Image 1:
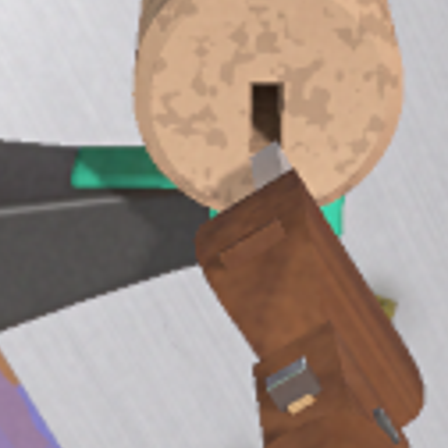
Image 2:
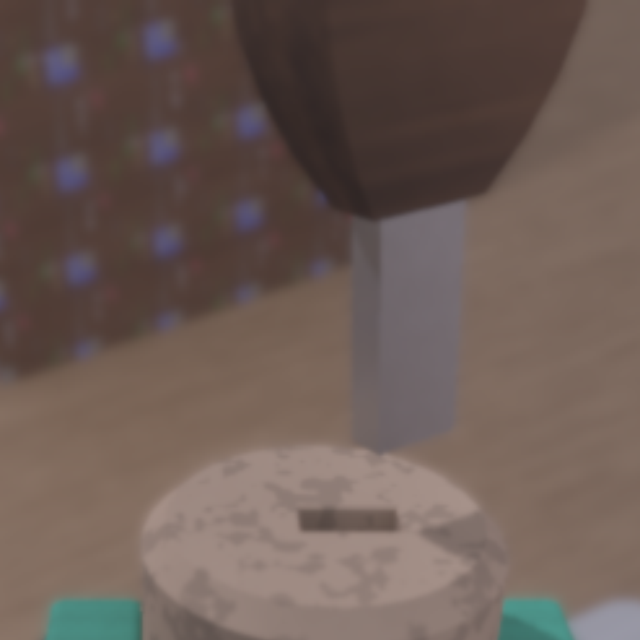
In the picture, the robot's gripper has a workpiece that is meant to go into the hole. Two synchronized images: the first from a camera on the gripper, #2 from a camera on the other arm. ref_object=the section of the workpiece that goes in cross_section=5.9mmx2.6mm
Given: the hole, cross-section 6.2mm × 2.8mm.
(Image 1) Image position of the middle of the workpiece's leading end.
(280, 176)
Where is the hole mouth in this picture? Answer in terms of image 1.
(266, 119)
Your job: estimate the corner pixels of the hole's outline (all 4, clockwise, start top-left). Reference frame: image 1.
(250, 83), (284, 83), (282, 153), (249, 153)
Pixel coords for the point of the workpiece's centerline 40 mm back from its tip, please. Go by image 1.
(330, 399)
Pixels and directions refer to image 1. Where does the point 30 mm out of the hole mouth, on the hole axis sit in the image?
(276, 285)
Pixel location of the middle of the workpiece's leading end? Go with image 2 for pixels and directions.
(403, 437)
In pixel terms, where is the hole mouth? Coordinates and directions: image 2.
(350, 518)
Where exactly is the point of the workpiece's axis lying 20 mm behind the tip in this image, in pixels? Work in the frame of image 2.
(412, 83)
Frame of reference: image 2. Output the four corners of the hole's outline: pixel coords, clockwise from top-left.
(298, 507), (396, 507), (403, 530), (301, 530)
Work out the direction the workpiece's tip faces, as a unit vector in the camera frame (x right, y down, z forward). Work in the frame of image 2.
[0.07, 0.85, 0.52]
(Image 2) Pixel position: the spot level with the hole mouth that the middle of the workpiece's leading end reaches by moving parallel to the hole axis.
(395, 509)
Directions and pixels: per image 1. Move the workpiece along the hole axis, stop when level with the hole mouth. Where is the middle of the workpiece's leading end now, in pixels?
(279, 152)
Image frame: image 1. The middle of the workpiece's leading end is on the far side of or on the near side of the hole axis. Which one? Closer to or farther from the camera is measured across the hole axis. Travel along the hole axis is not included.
far side
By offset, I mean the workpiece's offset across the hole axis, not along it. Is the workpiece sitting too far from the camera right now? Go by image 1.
Yes
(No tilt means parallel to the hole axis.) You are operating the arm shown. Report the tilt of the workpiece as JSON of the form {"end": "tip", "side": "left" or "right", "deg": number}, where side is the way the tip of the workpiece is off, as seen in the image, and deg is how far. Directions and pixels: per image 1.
{"end": "tip", "side": "left", "deg": 3}
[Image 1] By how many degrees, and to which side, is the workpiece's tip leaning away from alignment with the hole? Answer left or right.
3 degrees, left
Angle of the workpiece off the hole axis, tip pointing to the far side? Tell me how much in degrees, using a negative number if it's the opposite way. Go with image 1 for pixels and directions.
+4
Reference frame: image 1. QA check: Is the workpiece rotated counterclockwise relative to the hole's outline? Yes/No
Yes
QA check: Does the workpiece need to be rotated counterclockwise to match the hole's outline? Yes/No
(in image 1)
No
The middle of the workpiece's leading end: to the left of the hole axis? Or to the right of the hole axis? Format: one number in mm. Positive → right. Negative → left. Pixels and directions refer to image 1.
+1
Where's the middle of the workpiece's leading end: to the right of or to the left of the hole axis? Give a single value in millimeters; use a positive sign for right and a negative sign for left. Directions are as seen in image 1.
+1
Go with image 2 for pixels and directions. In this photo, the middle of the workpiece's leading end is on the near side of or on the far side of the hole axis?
far side
